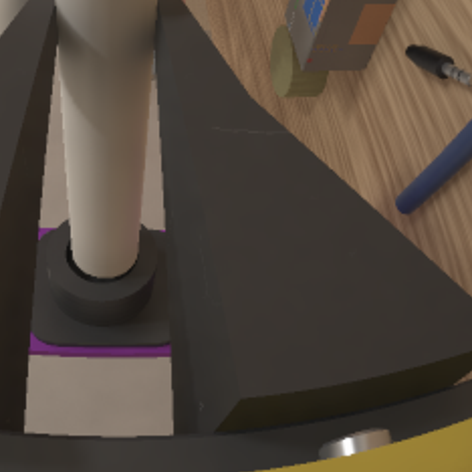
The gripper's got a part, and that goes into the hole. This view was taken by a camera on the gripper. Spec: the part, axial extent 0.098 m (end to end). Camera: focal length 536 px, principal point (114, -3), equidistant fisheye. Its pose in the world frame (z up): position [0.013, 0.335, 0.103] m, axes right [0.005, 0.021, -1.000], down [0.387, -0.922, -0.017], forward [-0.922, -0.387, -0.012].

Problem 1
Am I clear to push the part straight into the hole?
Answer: No. Move the part 0.9 mm to the left. Then guide it straight in.
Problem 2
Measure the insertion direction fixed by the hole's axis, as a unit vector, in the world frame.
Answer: [-0.14, -0.99, 0.00]
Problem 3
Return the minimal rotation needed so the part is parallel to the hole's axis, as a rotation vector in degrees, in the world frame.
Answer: [0, 0, 0]
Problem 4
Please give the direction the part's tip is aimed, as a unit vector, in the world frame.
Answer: [-0.14, -0.99, -0.01]
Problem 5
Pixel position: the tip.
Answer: (105, 250)
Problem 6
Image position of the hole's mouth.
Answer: (101, 253)
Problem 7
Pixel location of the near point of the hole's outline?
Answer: (101, 283)
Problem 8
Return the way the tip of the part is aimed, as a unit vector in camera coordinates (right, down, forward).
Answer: [-0.02, 0.86, 0.51]
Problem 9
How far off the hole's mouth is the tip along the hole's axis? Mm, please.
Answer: 1.3 mm
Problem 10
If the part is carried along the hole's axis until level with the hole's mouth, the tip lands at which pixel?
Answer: (104, 252)
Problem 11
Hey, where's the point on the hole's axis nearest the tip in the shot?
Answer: (101, 250)
